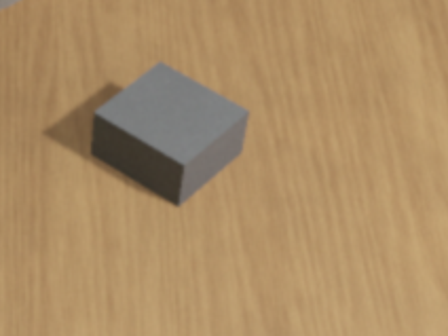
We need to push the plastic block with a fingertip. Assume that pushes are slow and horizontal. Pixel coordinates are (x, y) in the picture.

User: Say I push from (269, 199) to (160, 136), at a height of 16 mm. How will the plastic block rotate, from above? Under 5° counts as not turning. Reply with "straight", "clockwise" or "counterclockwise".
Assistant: clockwise

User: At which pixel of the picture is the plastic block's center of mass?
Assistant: (169, 132)
